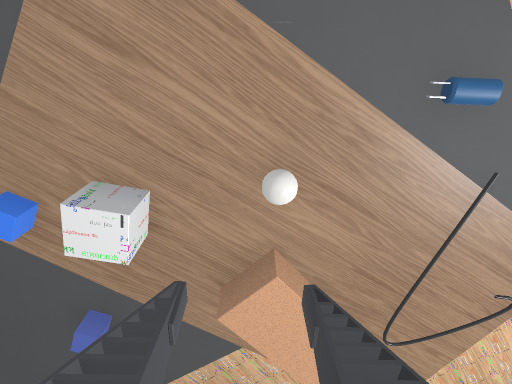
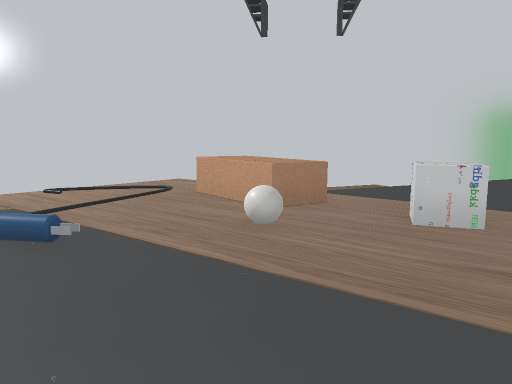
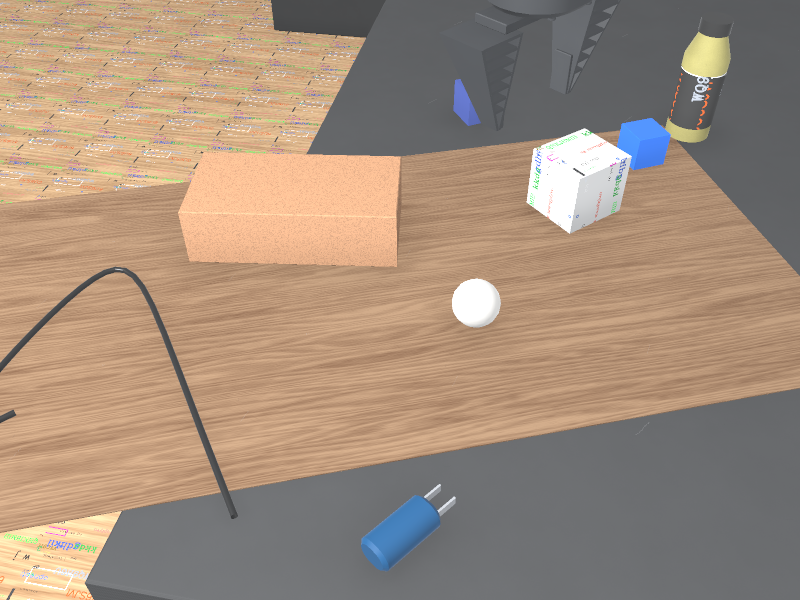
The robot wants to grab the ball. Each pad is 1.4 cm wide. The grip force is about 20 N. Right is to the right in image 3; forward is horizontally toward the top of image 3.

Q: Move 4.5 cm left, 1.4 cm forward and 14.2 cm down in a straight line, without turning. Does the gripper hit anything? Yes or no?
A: No
